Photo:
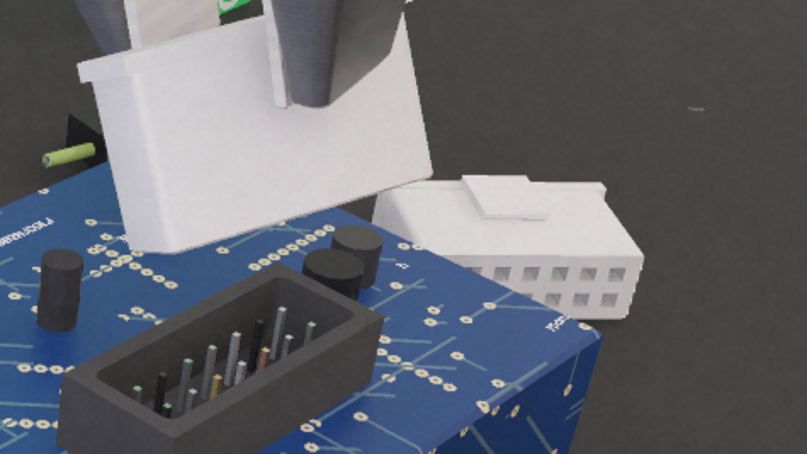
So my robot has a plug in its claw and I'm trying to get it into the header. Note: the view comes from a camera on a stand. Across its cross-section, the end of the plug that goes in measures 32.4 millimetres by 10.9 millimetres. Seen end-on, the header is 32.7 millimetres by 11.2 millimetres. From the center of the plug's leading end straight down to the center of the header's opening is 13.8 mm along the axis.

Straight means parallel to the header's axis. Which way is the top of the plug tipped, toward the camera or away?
away
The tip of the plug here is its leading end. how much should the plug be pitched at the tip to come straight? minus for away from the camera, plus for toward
-20°
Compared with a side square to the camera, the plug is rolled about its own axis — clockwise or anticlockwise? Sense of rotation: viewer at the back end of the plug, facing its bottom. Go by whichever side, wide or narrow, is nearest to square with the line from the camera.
Anticlockwise
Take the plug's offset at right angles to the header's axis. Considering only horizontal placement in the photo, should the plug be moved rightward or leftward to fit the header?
It should be moved leftward.
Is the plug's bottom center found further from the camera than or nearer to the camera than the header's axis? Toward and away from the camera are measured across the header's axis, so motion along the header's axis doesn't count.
Further
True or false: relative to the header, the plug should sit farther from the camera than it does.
False
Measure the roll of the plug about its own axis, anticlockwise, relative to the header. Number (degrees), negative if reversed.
-22
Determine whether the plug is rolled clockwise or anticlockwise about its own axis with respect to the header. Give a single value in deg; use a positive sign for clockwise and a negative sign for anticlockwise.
22
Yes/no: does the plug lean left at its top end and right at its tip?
yes
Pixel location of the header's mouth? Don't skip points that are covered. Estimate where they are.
(229, 343)
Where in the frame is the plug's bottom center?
(282, 214)
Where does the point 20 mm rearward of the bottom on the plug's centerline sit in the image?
(244, 27)
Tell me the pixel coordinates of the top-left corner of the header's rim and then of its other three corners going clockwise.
(90, 375), (280, 274), (358, 314), (171, 421)
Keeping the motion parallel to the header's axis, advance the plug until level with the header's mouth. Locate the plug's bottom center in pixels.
(263, 324)
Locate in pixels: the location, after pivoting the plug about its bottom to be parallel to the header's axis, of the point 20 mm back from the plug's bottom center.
(312, 38)
